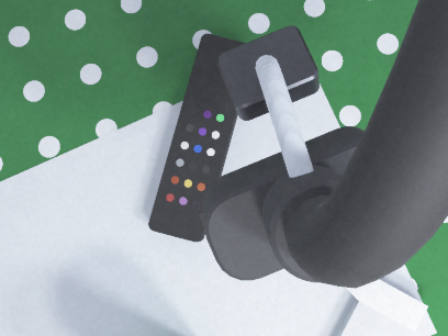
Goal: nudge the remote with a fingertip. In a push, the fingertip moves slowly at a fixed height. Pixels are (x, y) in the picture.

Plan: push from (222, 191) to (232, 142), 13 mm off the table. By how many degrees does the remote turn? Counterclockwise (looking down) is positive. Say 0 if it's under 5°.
0
